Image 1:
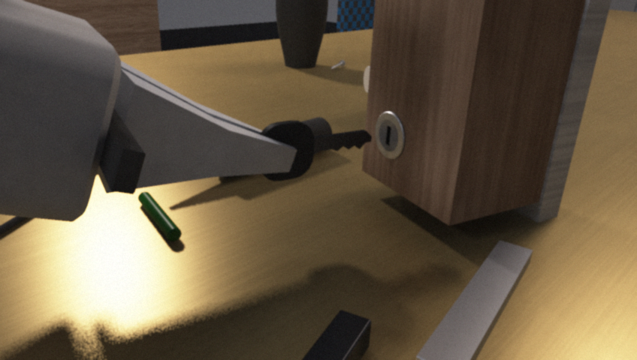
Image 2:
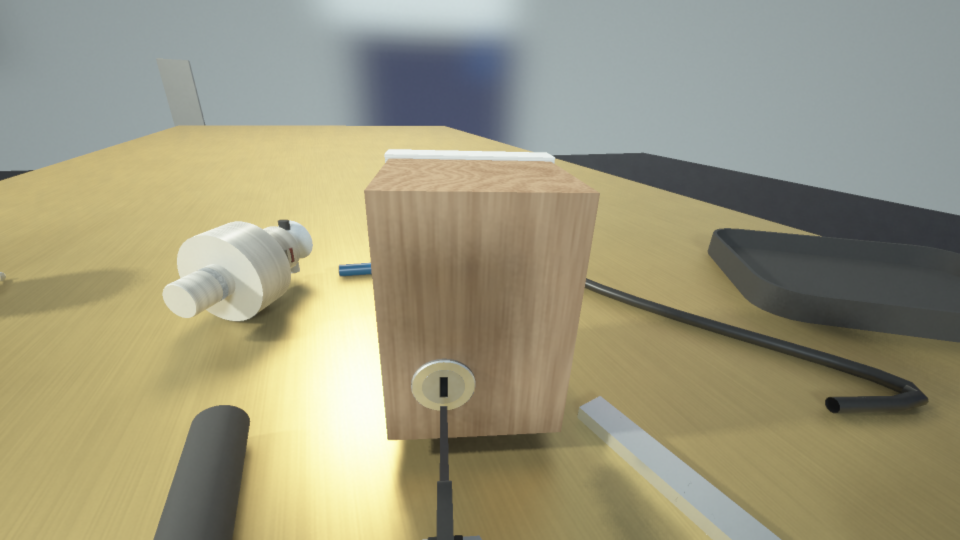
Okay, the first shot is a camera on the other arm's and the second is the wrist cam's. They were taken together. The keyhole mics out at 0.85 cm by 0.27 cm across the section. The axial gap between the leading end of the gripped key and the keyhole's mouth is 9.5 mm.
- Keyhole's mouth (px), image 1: (388, 135)
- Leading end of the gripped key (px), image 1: (370, 138)
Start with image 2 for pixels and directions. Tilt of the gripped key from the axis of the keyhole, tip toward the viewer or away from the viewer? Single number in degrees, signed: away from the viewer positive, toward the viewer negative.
0.0
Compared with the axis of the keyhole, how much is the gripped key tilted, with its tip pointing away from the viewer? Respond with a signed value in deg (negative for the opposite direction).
0.0
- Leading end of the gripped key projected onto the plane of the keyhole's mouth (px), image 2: (443, 387)
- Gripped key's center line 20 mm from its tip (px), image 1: (329, 144)
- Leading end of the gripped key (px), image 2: (443, 409)
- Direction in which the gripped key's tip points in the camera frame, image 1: [0.87, -0.16, 0.46]
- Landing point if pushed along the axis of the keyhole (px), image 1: (388, 135)
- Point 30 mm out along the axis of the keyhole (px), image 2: (444, 469)
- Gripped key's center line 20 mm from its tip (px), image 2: (444, 467)
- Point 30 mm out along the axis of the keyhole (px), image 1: (328, 144)
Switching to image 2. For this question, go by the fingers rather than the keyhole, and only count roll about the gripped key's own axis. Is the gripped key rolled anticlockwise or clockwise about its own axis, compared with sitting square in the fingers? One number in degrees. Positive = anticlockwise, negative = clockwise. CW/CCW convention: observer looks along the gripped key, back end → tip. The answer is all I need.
0.0
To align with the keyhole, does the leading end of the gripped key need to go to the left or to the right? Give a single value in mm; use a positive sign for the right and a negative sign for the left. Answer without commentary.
0
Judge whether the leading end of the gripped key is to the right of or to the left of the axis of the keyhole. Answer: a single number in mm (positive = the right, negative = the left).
0
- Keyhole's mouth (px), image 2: (443, 387)
